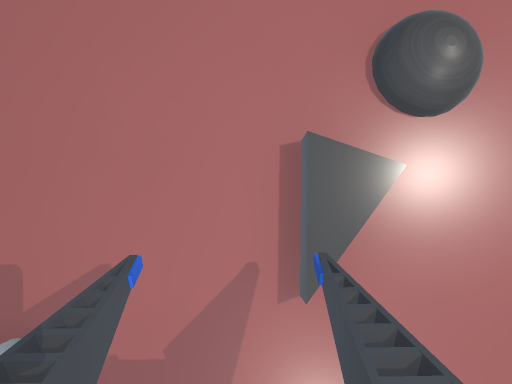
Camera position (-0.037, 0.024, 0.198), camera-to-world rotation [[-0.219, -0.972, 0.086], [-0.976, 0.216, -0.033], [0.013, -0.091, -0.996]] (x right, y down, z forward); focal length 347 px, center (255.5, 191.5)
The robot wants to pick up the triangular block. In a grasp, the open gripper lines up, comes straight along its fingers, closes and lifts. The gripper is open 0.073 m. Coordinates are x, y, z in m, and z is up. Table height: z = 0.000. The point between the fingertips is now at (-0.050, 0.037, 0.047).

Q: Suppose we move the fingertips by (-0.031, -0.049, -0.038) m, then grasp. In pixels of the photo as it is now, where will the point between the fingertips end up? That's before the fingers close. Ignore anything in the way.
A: (335, 288)

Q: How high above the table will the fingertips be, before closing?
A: 0.009 m

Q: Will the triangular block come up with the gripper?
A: Yes.
